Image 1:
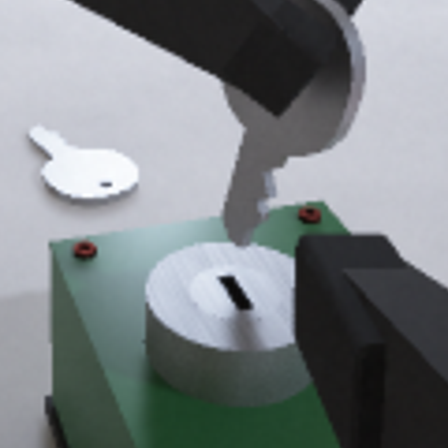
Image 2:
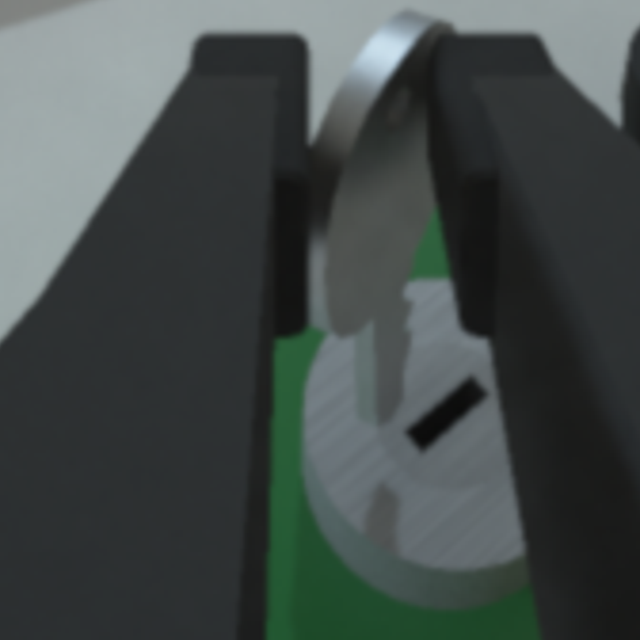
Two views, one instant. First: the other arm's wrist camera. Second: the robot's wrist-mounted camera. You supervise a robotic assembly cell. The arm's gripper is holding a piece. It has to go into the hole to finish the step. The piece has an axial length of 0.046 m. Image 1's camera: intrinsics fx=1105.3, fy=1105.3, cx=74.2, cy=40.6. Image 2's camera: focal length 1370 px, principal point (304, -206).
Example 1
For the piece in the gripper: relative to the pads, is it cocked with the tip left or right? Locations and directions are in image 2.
Right

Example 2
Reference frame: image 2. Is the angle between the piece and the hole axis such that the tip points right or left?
Right

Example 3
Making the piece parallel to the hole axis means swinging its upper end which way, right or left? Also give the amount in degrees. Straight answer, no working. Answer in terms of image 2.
Right, 5°

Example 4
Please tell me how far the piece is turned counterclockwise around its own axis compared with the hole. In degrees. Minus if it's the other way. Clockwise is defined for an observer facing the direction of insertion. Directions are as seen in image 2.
22

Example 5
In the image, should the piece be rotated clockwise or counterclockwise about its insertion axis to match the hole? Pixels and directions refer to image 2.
clockwise

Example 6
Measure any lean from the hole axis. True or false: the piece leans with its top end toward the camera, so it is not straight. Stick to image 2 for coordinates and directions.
False

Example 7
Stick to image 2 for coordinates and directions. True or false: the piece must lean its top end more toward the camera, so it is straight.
True

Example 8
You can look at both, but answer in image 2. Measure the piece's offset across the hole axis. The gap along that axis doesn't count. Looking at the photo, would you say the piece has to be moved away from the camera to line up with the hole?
Yes

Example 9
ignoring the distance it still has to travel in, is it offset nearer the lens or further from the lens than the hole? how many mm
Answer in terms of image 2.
nearer the lens, 2.7 mm

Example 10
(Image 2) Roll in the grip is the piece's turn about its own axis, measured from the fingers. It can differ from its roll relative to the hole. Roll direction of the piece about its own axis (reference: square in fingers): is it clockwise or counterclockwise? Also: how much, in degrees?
Clockwise, 29°
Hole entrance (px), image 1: (235, 292)
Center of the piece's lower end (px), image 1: (239, 243)
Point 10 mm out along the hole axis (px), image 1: (238, 240)
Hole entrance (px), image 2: (447, 413)
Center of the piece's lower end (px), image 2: (387, 405)
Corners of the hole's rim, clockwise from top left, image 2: (402, 432), (471, 373), (490, 395), (422, 454)
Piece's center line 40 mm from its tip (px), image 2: (381, 108)
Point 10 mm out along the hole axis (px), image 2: (455, 367)
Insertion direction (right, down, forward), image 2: [-0.01, 0.74, 0.67]
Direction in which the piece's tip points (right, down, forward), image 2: [0.05, 0.84, 0.53]
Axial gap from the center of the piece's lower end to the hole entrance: 5.1 mm
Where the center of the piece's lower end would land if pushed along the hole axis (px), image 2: (385, 428)
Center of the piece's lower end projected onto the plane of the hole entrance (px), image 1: (237, 269)
